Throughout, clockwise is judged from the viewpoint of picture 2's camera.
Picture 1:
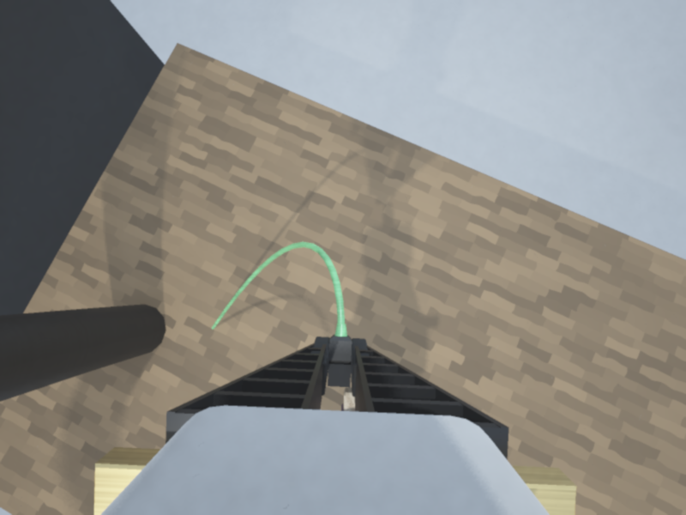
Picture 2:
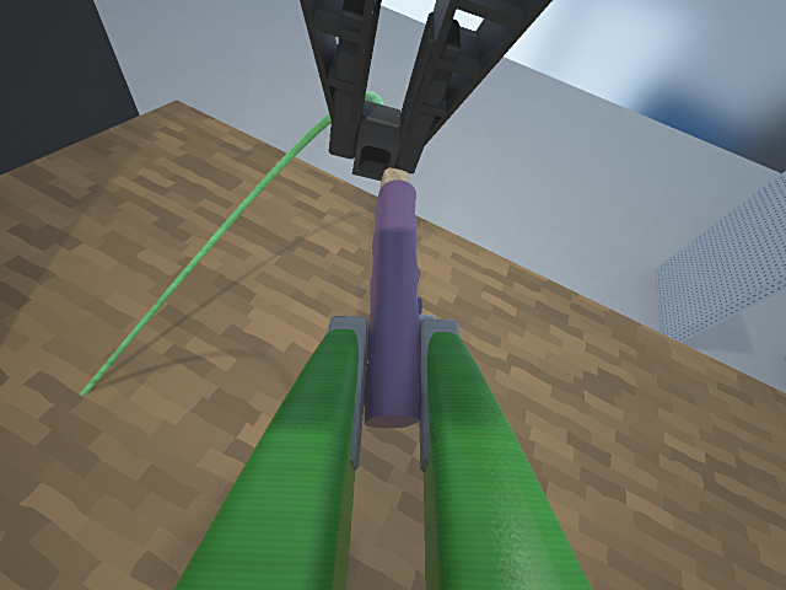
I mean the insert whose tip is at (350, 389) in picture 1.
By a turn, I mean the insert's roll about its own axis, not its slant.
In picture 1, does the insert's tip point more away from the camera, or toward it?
toward
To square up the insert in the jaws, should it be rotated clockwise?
no
